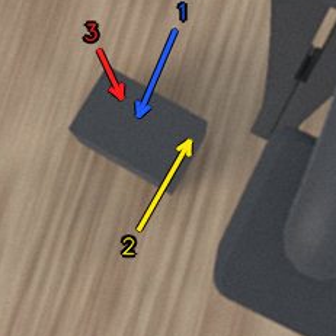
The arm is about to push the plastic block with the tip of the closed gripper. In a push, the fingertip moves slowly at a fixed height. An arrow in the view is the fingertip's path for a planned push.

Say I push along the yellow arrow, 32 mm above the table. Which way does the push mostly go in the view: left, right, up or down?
up

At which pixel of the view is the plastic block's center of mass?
[140, 133]

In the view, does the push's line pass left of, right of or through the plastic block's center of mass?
Right of it

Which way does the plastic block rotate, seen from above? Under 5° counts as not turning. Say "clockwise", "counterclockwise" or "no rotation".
counterclockwise
